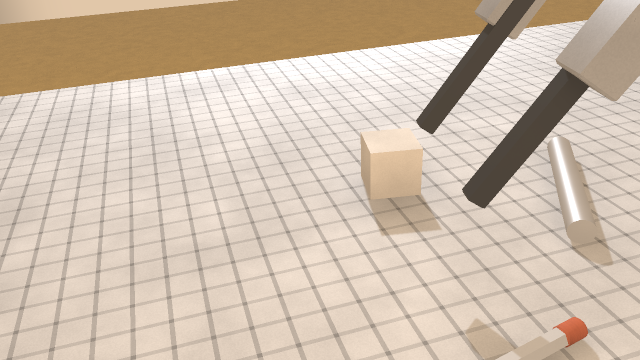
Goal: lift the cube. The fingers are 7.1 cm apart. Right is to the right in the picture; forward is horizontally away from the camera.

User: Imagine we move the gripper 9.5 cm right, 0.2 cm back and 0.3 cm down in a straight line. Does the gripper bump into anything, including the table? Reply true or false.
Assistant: false
